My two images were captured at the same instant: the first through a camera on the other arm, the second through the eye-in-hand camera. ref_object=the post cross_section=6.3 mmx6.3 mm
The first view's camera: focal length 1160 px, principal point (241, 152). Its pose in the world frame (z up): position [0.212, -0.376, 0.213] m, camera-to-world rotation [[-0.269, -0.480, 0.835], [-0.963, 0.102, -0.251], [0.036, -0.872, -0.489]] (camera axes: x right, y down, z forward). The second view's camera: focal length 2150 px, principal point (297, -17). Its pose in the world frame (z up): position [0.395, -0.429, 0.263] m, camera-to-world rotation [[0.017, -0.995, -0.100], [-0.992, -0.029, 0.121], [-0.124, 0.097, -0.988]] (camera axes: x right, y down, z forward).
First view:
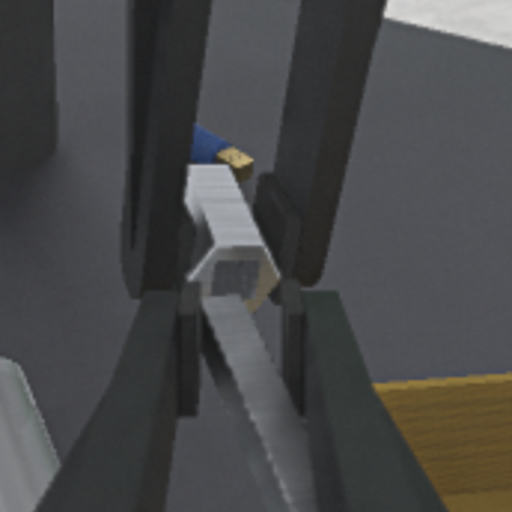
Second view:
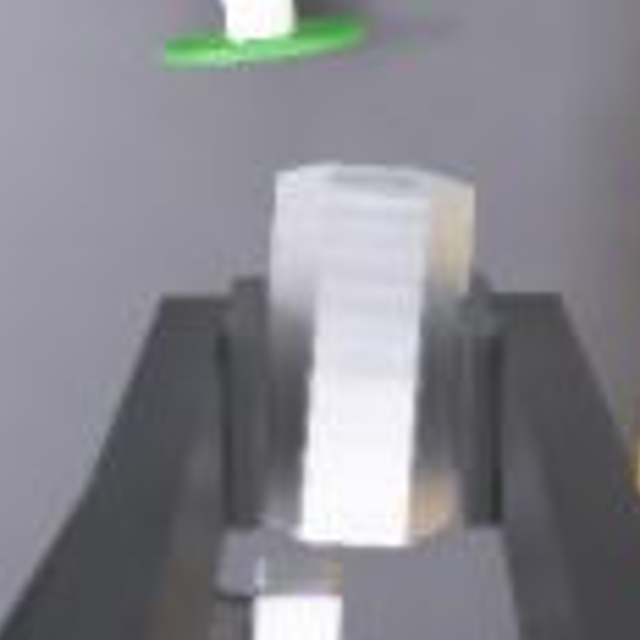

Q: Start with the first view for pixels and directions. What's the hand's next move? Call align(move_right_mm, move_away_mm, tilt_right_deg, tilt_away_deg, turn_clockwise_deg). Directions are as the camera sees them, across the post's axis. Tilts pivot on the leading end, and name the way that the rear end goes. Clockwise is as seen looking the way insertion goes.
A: align(-4.3, -0.3, -3, -5, 1)
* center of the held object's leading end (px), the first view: (235, 280)
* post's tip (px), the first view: (215, 311)
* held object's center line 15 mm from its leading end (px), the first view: (214, 226)
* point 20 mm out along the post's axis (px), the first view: (179, 231)
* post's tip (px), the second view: (297, 569)
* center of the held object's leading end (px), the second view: (351, 518)
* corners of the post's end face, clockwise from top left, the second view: (262, 555), (334, 555), (332, 583), (258, 583)
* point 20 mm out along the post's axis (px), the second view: (292, 297)
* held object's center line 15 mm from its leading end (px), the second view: (367, 309)
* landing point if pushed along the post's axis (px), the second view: (352, 578)
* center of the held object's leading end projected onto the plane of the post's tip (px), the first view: (244, 299)
